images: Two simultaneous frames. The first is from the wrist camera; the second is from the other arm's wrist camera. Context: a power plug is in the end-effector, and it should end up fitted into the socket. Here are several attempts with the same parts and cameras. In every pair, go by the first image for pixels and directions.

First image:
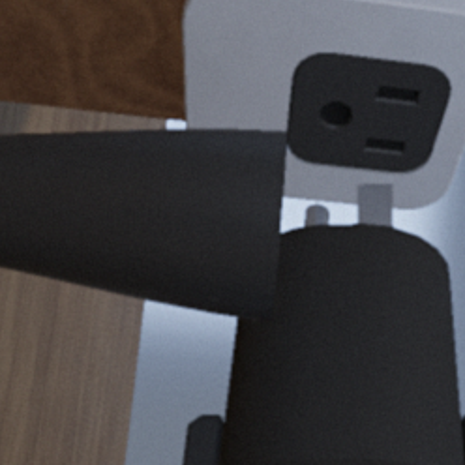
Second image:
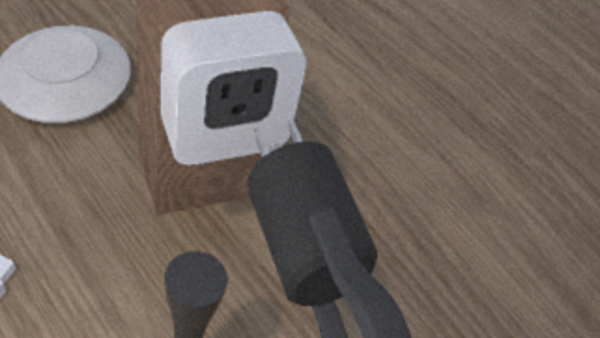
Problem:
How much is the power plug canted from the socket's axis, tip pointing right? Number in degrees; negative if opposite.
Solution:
1
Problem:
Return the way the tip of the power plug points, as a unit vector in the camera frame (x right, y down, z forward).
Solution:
[0.02, -0.82, 0.57]

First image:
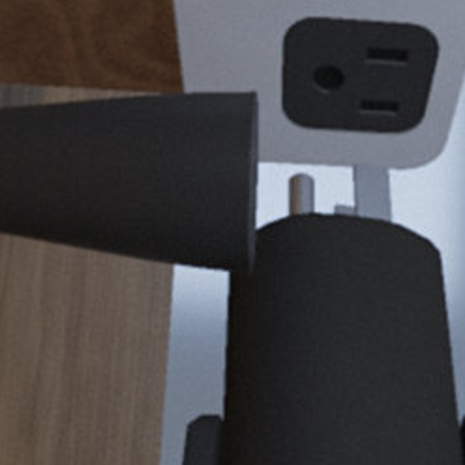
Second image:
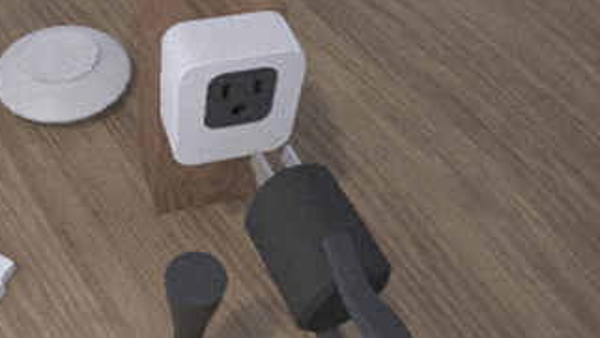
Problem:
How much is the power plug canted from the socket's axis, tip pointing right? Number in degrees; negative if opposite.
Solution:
-1
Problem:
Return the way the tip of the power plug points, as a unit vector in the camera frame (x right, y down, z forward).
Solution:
[-0.03, -0.91, 0.42]

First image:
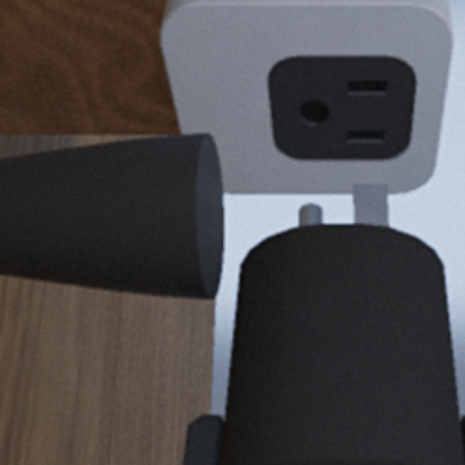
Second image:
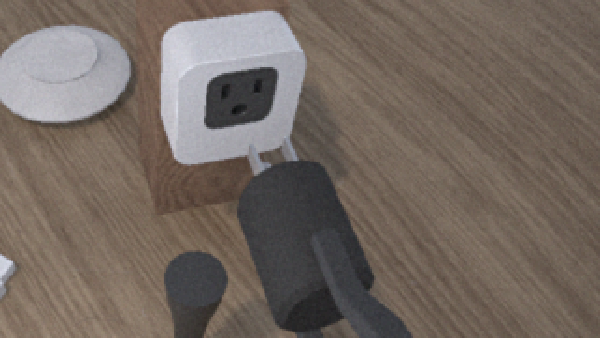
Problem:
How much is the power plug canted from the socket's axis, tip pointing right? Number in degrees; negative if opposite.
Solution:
0
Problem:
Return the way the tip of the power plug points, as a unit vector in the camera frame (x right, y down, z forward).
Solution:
[0.00, -0.83, 0.56]

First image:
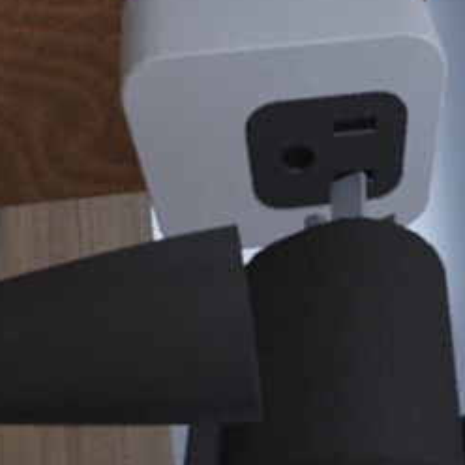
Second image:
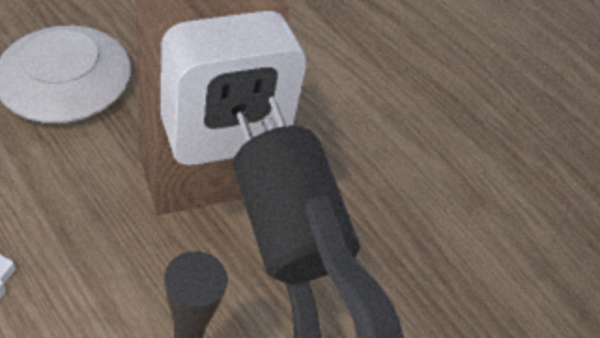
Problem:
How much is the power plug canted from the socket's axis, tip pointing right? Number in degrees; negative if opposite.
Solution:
9
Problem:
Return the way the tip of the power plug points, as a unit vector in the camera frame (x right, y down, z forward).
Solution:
[0.00, -0.83, 0.56]

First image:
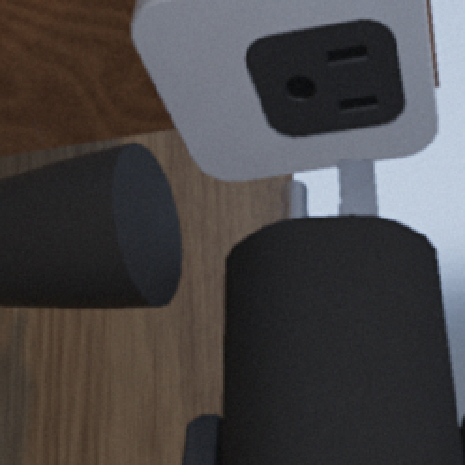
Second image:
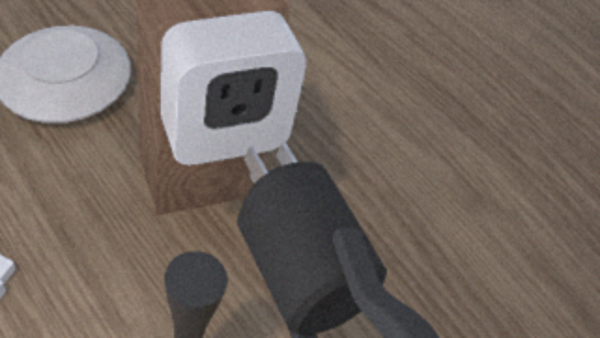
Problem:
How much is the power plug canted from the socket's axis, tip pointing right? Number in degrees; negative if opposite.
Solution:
-3
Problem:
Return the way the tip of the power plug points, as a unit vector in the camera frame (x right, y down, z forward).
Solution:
[-0.05, -0.90, 0.43]

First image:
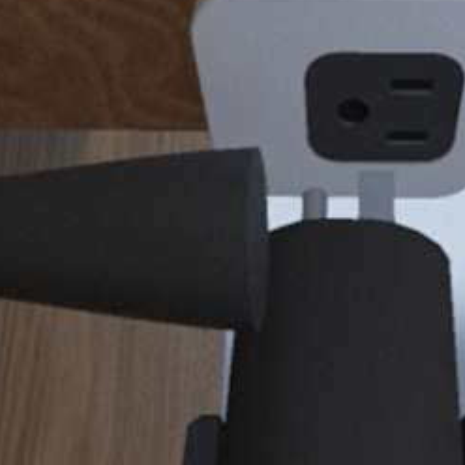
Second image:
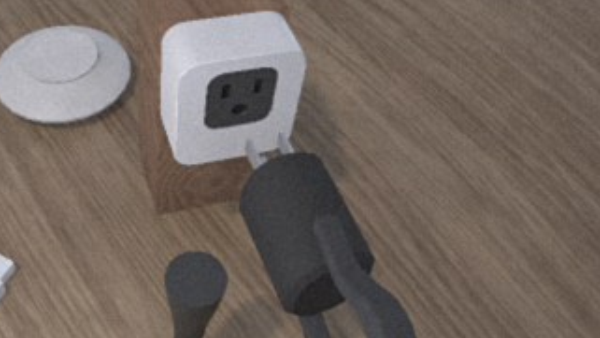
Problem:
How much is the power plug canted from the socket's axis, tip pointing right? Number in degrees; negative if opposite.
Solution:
0
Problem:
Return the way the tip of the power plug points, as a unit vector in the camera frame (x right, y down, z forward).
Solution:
[0.02, -0.87, 0.49]
